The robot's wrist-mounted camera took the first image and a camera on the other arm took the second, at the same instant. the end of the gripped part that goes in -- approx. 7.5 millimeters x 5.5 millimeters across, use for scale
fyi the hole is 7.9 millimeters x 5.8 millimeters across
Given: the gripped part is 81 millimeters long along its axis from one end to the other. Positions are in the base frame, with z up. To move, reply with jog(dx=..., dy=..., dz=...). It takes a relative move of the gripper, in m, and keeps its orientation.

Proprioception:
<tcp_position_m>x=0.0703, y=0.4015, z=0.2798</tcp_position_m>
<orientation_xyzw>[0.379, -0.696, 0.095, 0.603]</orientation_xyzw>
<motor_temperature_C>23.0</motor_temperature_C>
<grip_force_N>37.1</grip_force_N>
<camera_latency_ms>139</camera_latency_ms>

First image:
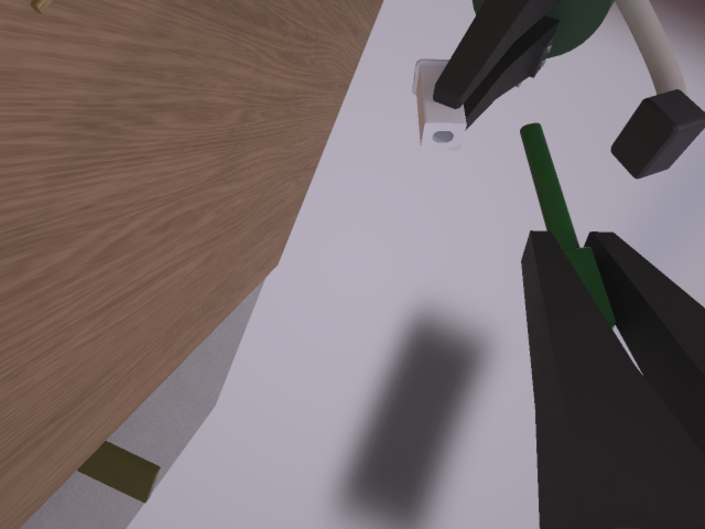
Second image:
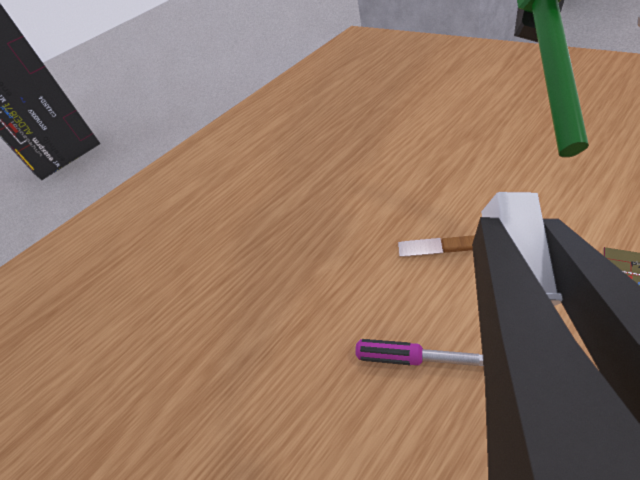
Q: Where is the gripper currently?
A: x=0.0703, y=0.4015, z=0.2798
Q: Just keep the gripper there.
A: jog(dx=0.0000, dy=0.0000, dz=0.0000)
